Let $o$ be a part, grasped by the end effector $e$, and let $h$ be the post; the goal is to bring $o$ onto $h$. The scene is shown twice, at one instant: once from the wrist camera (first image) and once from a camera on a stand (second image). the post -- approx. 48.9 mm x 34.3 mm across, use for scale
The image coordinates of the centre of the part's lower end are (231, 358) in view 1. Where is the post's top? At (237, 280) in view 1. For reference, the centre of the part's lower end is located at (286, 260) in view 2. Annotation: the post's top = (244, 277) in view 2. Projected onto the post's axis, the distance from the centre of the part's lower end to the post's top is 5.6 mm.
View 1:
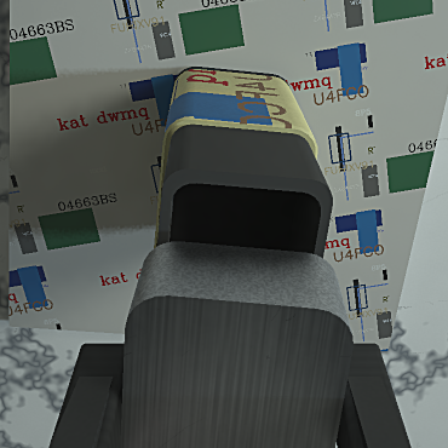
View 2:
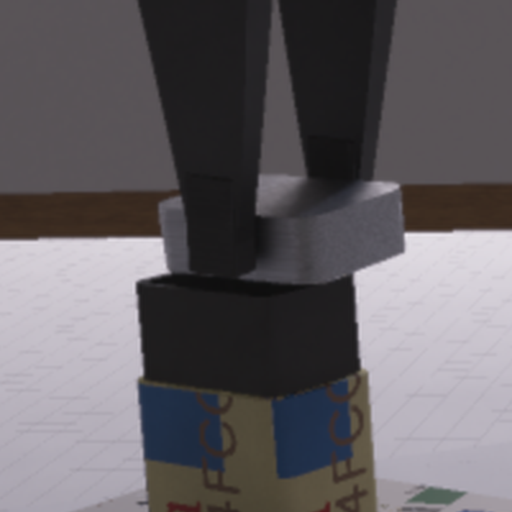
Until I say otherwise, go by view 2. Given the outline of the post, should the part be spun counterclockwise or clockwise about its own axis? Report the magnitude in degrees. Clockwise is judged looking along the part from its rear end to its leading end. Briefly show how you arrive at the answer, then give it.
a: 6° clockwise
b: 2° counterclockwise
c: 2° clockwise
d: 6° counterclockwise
Across its leading end, its midline runs from (207, 252) to (368, 267)
Matched to the post, that would run from (209, 252) to (366, 268)
So it's rolled about 2° counterclockwise
Answer: c
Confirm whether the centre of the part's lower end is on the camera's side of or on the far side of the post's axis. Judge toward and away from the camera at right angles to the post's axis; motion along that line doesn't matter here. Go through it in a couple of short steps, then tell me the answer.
View 2: leading end at (286, 260), post at (244, 277)
View 1: leading end at (231, 358), post at (237, 280)
Let g be the gap along the axis, d the offset away from view 2's camera, and s the offset to the right in view 2
s ≈ 10.6 mm
In view 2 it looks 3.6 mm out along the axis: 0.98 g + 0.18 d = 3.6
In view 1 it looks -2.5 mm across the axis (right is positive): 0.83 d + 0.56 s = -2.5
Solving: g = 5.5 mm, d = -10.2 mm
Answer: camera's side
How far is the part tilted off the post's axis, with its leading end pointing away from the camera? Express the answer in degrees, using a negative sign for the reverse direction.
3
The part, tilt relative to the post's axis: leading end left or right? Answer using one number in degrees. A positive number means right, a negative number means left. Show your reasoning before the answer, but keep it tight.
Leading end at (286, 260)
10 mm back along its center line: (281, 220)
If it were straight, that would be at (283, 220)
The difference has a component of 1.6 px left
At about 4.09 px/mm, that's 1.6 / 4.09 = 0.4 mm
Its rear end leans asin(0.4 / 10) = 2° that way, so its leading end points right
Answer: 2
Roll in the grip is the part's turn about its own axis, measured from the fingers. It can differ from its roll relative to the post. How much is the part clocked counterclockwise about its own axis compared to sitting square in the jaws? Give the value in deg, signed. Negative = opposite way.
-5
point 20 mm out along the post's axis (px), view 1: (243, 352)
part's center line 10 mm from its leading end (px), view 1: (230, 398)
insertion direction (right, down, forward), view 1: [-0.04, -0.28, 0.96]
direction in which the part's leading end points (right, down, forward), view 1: [0.02, -0.28, 0.96]
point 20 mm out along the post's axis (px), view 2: (238, 199)
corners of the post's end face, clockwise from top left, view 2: (126, 282), (222, 259), (362, 272), (268, 298)
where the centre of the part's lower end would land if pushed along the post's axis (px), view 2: (287, 282)
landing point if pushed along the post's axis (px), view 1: (230, 339)
